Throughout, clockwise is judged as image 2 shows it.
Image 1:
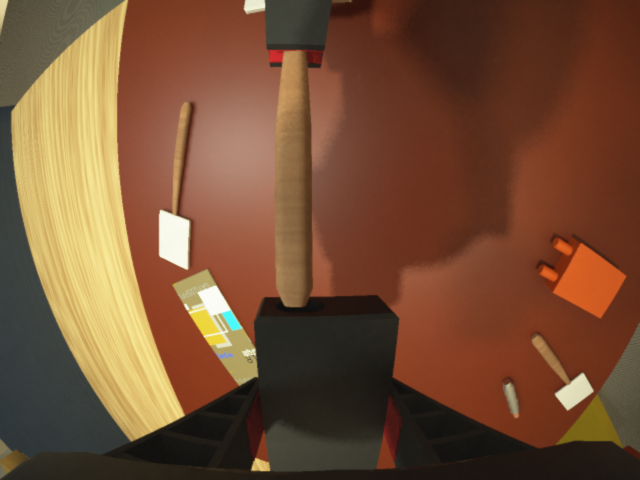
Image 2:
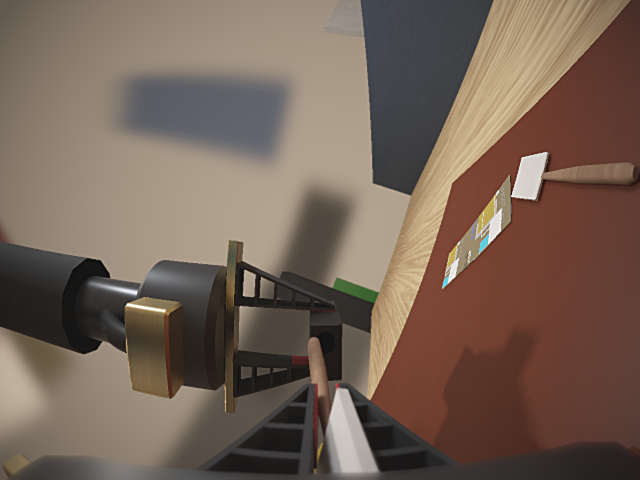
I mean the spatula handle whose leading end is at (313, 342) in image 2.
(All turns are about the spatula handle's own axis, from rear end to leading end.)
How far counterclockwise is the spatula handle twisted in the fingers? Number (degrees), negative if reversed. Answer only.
-11
